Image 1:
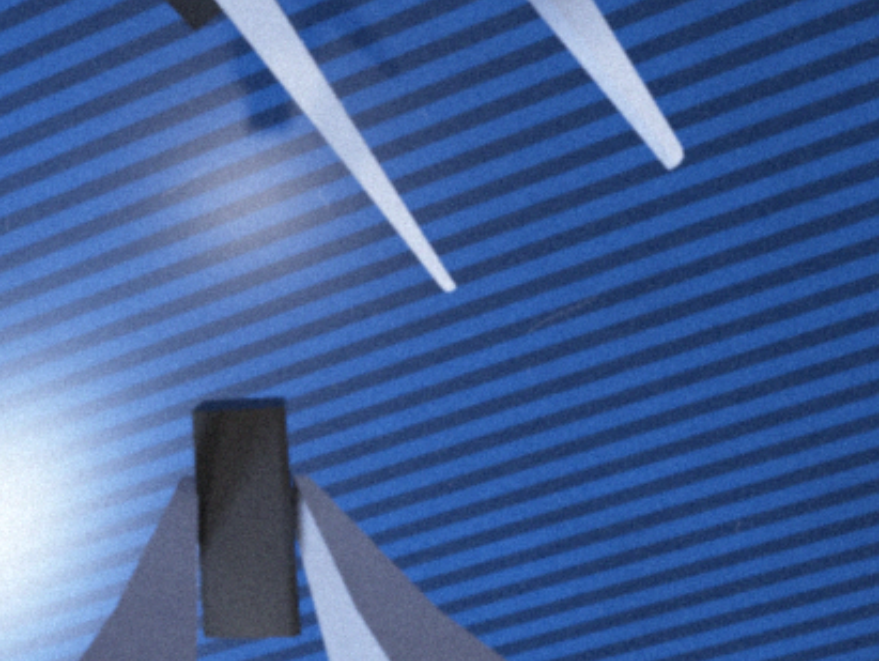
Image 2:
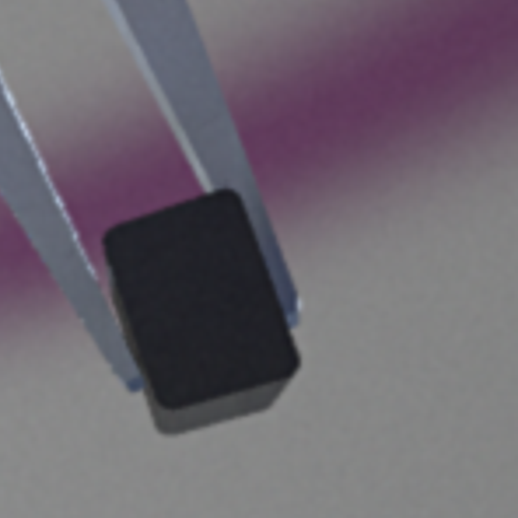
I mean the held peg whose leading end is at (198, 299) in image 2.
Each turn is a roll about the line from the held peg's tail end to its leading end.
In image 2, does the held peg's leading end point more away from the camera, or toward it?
toward
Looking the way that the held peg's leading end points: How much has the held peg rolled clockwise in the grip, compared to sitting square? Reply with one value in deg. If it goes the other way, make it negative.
-6
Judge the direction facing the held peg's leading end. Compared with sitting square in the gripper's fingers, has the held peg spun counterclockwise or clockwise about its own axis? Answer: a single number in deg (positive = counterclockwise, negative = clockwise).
-6
